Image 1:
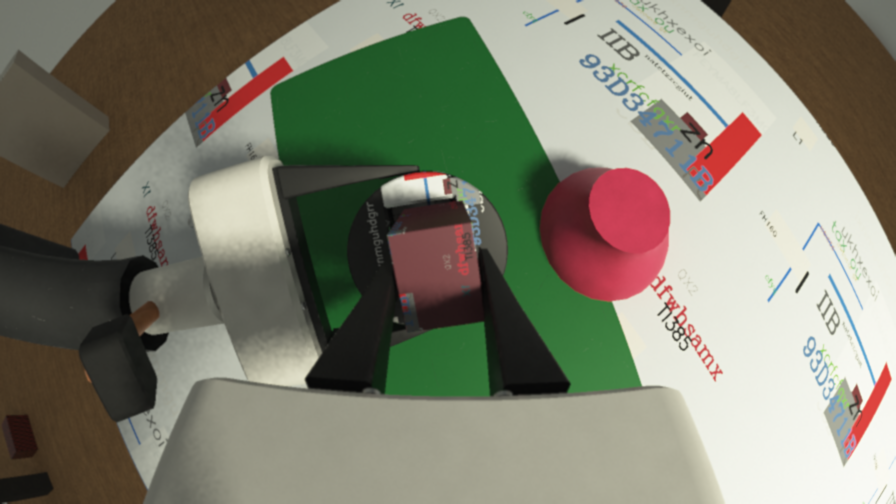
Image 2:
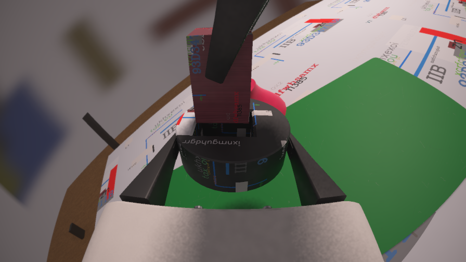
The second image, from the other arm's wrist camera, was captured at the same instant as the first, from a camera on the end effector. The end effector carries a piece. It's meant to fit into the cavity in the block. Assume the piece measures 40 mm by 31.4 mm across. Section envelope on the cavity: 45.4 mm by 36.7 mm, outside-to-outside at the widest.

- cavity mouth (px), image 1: (426, 243)
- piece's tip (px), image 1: (439, 240)
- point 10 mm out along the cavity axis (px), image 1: (426, 247)
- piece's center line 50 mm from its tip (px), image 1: (438, 268)
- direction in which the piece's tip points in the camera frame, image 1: [-0.02, -0.26, 0.97]
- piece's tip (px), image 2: (223, 111)
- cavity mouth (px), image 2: (224, 121)
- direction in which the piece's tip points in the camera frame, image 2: [0.00, 0.78, 0.62]
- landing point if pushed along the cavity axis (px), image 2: (223, 116)
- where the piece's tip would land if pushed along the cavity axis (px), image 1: (438, 239)
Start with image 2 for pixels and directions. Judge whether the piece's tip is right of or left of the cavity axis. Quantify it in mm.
left, 0.6 mm
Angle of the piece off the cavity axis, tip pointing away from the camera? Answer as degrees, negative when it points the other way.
3
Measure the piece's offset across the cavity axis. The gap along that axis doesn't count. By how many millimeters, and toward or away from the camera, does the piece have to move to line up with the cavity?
7.3 mm toward the camera.
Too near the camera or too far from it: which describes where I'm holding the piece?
Too far from it.
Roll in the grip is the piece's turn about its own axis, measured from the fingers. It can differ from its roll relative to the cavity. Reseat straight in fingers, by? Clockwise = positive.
+10°
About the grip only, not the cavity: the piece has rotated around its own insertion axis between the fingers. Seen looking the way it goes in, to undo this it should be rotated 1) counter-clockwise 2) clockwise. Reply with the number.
2
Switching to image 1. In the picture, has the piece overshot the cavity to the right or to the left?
It has overshot to the right.
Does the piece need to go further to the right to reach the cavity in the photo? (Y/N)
N
